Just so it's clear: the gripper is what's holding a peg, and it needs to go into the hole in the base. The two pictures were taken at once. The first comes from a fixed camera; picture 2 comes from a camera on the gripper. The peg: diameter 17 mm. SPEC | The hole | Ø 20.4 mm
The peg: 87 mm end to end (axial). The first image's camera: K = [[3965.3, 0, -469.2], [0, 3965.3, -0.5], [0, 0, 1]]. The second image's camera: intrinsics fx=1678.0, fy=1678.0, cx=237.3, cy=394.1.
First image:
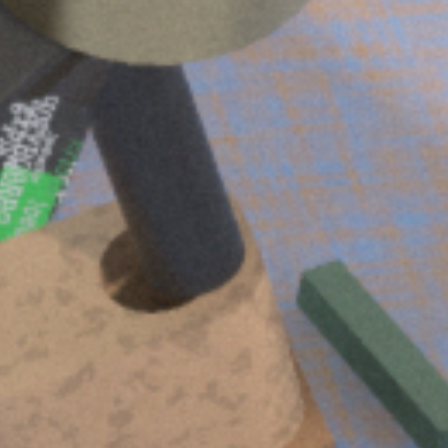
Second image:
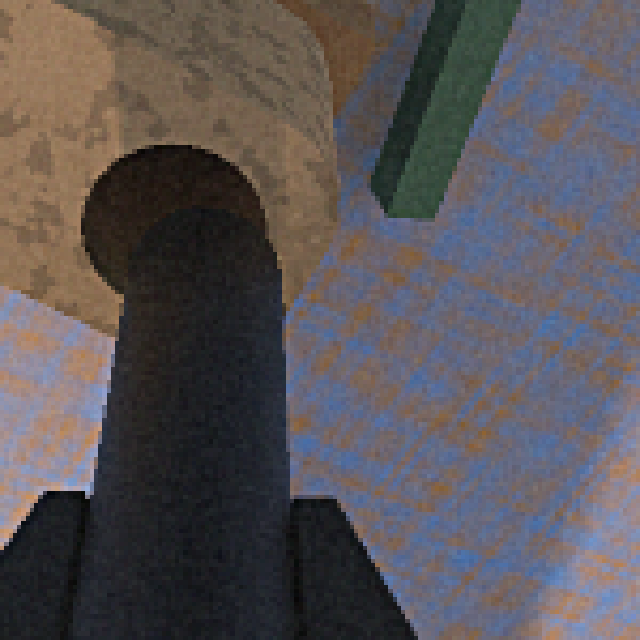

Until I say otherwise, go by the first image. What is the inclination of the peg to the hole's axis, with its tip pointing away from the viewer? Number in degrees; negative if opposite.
-4

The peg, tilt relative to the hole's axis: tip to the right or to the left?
Right

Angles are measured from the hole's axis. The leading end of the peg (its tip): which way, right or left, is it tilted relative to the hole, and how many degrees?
Right, 2°

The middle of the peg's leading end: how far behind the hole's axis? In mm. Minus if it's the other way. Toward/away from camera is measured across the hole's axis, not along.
-2.4

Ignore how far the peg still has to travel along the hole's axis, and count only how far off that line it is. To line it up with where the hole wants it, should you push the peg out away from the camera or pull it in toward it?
Push out

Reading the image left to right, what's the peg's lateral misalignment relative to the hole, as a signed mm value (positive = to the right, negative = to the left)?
+5.8 mm

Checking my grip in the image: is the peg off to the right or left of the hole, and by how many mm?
Right, 5.8 mm

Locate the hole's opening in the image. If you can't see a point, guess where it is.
(159, 264)

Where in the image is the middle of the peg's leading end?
(196, 262)

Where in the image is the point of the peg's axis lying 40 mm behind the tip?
(134, 93)

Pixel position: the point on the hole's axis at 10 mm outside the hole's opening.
(147, 225)

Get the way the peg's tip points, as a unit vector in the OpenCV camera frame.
[0.35, 0.71, 0.62]

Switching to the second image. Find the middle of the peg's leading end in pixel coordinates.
(204, 275)

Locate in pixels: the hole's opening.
(173, 230)

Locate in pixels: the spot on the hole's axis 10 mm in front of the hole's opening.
(169, 271)

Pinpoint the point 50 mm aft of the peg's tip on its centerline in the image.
(190, 506)

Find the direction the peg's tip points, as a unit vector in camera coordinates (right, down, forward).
[0.01, -0.45, 0.89]

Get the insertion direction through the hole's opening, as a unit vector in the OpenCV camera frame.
[0.01, -0.52, 0.85]

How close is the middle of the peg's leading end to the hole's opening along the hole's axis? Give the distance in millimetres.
0.7 mm

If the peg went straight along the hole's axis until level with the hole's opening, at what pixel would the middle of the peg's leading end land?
(205, 272)

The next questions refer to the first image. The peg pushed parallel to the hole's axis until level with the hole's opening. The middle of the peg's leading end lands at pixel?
(196, 265)

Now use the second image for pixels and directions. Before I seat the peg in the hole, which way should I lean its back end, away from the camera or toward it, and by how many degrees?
Away from the camera, by 4 degrees.

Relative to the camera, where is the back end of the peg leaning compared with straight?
Toward the camera
